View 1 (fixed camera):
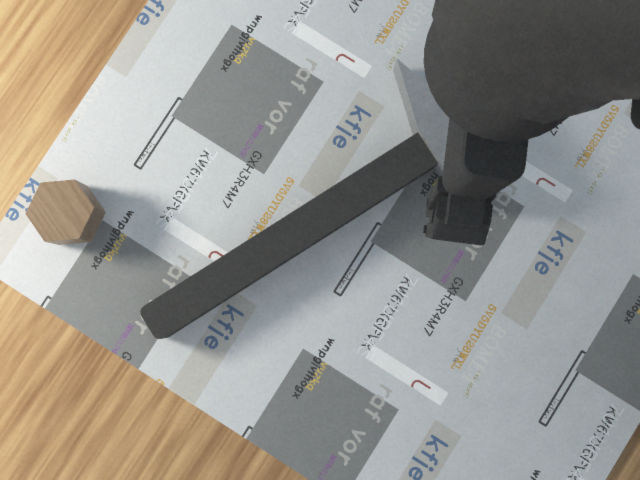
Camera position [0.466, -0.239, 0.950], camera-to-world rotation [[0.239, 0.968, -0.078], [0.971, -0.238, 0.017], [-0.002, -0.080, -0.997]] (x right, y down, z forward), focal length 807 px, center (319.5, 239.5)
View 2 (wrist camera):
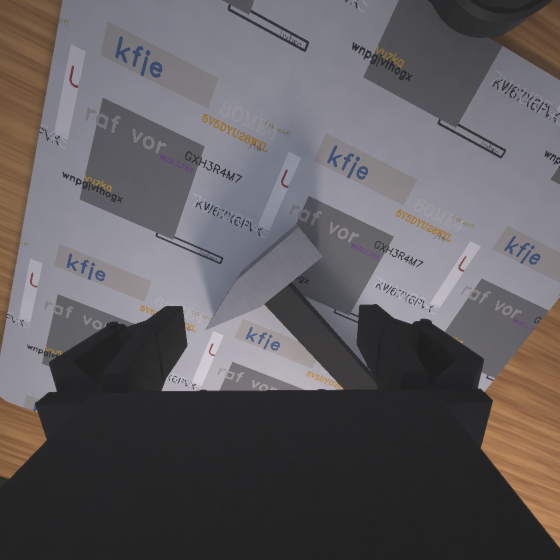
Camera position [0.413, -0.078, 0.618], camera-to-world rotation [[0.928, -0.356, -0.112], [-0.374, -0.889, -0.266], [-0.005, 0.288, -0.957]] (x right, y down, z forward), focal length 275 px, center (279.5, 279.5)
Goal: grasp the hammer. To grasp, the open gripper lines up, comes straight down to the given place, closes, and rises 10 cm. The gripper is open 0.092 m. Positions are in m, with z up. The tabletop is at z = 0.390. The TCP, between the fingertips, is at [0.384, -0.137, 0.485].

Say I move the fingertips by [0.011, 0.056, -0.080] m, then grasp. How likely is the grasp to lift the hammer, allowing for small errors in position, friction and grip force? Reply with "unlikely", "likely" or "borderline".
unlikely

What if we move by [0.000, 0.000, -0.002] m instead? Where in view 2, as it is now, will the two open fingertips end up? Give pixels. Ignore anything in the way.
[186, 325] and [356, 323]

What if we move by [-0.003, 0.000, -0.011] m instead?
[186, 320] and [347, 318]

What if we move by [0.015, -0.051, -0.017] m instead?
[252, 375] and [398, 373]

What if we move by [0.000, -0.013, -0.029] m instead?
[209, 324] and [352, 322]
